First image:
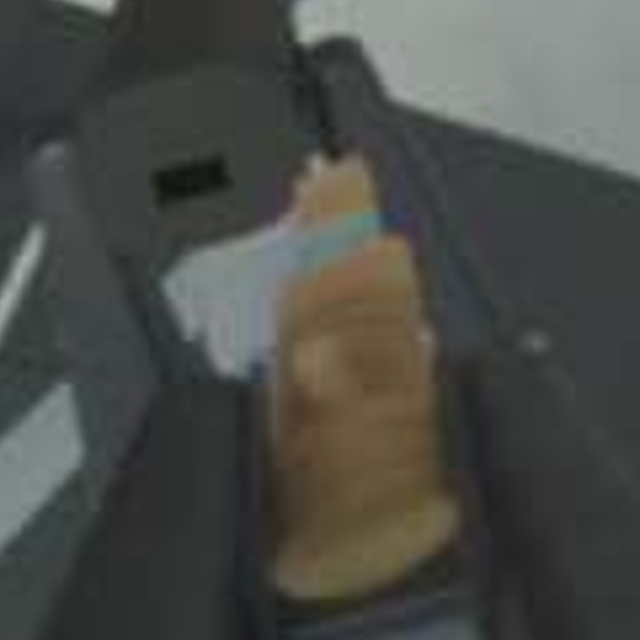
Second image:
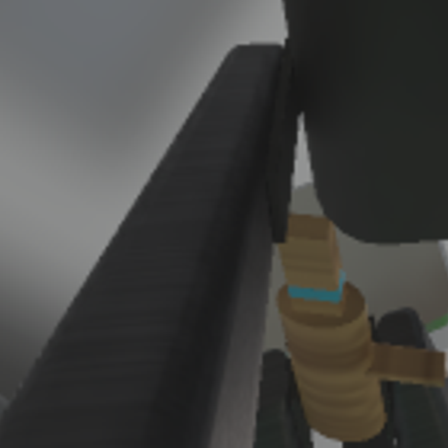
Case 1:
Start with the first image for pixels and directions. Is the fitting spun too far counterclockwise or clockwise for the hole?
Counterclockwise
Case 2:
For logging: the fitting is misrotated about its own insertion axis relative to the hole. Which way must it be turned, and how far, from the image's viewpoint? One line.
clockwise 11 degrees
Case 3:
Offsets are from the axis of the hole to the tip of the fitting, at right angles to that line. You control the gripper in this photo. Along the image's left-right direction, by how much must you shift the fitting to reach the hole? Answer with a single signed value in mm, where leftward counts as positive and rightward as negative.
+14 mm
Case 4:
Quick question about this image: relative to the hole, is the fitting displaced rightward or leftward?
It's displaced rightward.
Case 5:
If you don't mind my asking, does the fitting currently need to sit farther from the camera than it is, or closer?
farther
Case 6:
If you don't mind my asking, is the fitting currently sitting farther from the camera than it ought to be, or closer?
closer
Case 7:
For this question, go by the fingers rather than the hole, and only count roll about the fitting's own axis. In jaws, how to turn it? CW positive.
+21°
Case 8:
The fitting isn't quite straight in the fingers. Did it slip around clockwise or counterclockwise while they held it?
It slipped around counterclockwise, 21 degrees.
